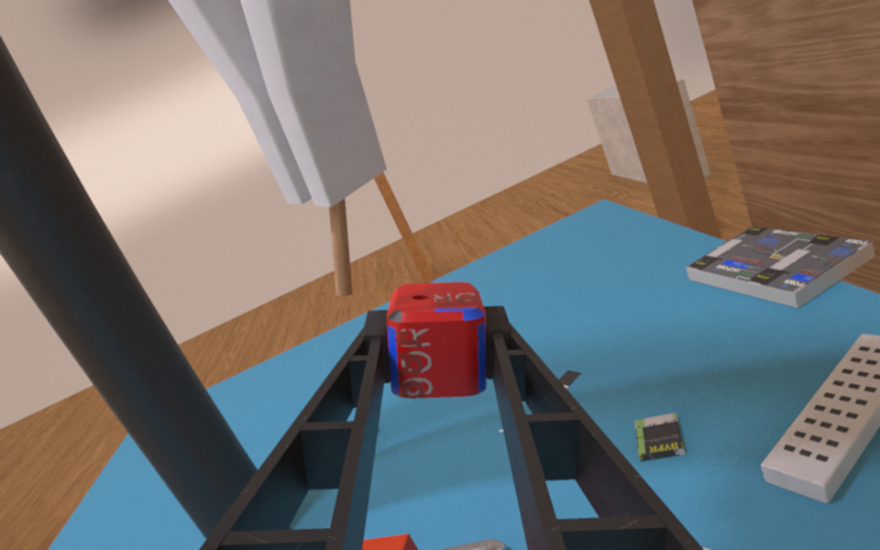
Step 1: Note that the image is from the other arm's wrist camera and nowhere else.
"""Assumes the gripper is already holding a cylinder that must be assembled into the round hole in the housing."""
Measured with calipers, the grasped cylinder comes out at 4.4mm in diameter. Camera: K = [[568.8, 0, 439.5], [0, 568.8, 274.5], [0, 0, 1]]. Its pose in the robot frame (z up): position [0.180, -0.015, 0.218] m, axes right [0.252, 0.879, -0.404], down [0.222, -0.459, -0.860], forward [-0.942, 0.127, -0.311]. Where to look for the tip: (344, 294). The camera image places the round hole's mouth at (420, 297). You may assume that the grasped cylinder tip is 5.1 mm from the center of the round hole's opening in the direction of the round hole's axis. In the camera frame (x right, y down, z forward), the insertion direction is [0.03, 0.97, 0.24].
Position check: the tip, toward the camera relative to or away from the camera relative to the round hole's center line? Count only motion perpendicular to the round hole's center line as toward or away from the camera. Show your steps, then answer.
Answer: Tip at (344, 294), round hole at (420, 297)
Gap along the axis ≈ 5.1 mm
Pushed straight in, it lands at (345, 312)
Its miss has a component of 10.4 px toward the camera
Scale that way ≈ 1.0 px/mm
Offset = 10.4 / 1.0 = 10.4 mm
Answer: Toward

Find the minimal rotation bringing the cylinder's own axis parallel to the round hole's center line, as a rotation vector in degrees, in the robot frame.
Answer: [0, 2, -1]

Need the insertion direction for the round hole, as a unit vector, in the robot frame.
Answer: [0.00, -0.39, -0.92]

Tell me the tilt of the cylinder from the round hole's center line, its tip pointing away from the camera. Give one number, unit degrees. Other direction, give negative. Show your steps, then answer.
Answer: If it were straight, the cylinder would be seen about 75° from end-on
It's seen about 77° from end-on
Its rear end leans 77 - 75 = 2° away from the camera, so its tip points toward the camera
Answer: -2

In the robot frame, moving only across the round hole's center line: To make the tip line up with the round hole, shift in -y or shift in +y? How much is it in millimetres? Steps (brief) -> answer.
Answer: Move right ≈ 21.2 mm, along [0.14, 0.91, -0.38]
Move away from the camera ≈ 10.4 mm, along [-0.99, 0.13, -0.06]
y: 21.2 × 0.91 + 10.4 × 0.13 = 20.6 mm
Answer: +y, 20.6 mm

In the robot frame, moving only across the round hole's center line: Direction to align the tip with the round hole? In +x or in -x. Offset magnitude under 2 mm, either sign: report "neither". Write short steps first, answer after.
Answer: Move right ≈ 21.2 mm, along [0.14, 0.91, -0.38]
Move away from the camera ≈ 10.4 mm, along [-0.99, 0.13, -0.06]
x: 21.2 × 0.14 + 10.4 × -0.99 = -7.3 mm
Answer: -x
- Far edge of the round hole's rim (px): (419, 294)
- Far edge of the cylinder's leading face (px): (344, 292)
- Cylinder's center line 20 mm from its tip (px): (338, 220)
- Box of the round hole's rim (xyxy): [412, 294, 428, 299]
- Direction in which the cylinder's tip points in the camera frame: [0.05, 0.98, 0.19]
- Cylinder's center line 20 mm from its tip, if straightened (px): (339, 220)
